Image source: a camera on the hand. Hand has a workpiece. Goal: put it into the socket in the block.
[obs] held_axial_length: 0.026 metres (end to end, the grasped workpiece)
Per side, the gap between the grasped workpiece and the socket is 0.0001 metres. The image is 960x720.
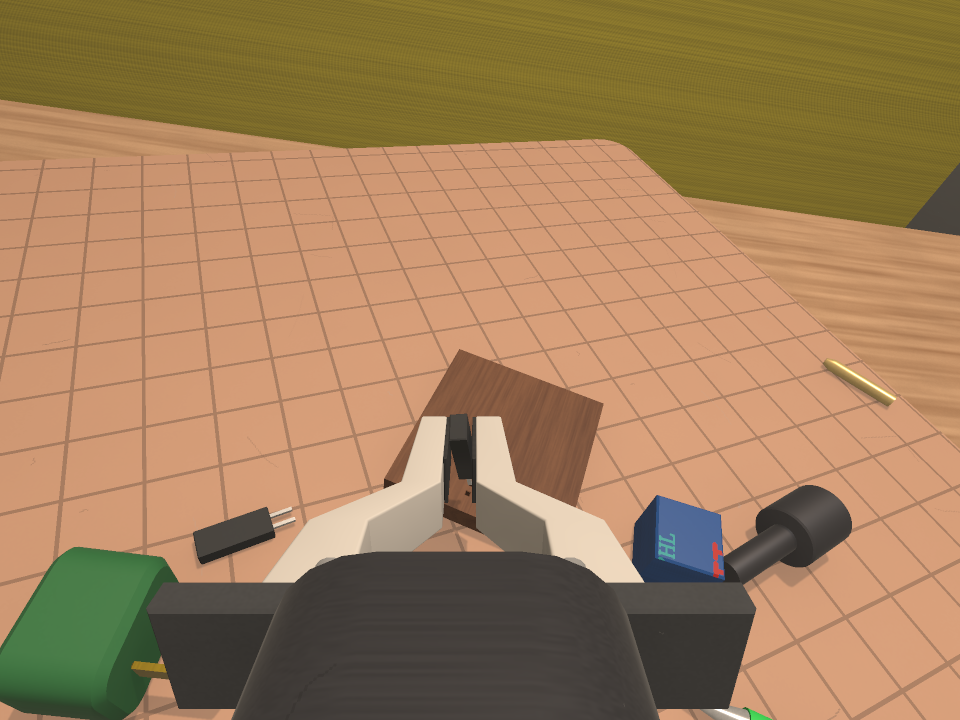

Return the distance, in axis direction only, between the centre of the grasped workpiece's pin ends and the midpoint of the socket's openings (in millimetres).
11.5 mm
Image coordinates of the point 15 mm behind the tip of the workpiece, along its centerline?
(463, 449)
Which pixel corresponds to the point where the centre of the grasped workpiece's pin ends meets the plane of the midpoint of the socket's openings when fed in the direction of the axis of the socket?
(464, 497)
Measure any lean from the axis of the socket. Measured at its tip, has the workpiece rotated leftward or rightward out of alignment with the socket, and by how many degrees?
Rightward, 14°
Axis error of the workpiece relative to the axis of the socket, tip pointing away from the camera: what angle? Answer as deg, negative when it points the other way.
5
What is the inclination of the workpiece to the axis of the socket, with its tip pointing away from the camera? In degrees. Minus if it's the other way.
5
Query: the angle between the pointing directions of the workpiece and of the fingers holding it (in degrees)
65 degrees
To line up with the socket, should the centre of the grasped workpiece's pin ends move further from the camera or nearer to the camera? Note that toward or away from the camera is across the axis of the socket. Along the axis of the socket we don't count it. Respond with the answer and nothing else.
Further
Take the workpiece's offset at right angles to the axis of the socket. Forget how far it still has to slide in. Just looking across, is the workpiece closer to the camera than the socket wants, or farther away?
closer
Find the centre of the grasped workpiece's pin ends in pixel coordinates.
(470, 478)
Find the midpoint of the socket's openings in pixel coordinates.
(469, 488)
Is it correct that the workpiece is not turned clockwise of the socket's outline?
Yes
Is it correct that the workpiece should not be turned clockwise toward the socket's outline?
No
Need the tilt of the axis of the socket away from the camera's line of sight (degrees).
31 degrees
